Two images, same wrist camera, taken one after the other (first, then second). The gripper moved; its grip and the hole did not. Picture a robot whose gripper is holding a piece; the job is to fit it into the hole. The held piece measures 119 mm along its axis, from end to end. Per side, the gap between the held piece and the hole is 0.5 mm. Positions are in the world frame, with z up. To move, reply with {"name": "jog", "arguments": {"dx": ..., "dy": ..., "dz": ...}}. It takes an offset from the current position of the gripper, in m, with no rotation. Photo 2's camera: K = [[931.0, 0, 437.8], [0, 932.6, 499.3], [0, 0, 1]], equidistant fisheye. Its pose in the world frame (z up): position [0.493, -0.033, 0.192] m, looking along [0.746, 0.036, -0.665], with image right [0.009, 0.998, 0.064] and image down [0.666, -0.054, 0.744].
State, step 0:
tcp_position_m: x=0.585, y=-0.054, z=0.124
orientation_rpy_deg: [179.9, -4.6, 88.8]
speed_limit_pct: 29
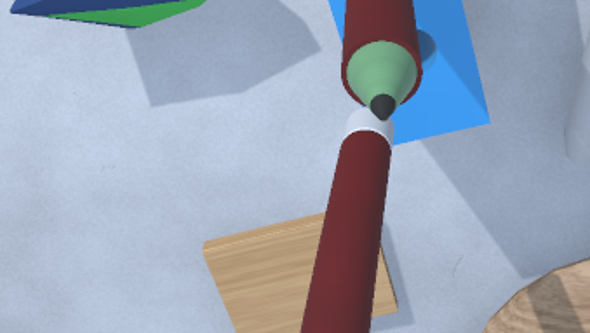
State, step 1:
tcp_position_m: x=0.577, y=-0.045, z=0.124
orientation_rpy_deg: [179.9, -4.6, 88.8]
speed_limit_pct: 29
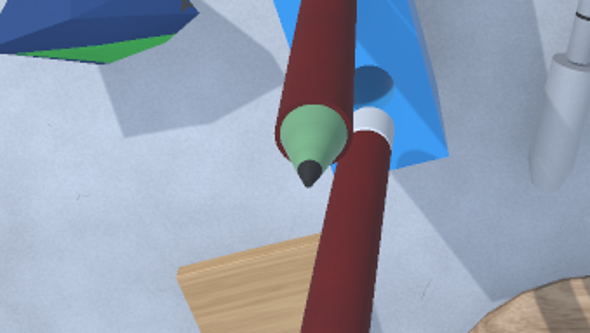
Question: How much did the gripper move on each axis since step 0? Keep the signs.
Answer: x=-0.008, y=0.009, z=0.000
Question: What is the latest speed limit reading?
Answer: 29%
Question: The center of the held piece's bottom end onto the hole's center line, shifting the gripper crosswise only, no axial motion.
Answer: {"name": "jog", "arguments": {"dx": -0.005, "dy": 0.000, "dz": 0.000}}
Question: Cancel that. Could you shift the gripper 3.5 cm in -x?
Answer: {"name": "jog", "arguments": {"dx": -0.035, "dy": 0.000, "dz": 0.000}}
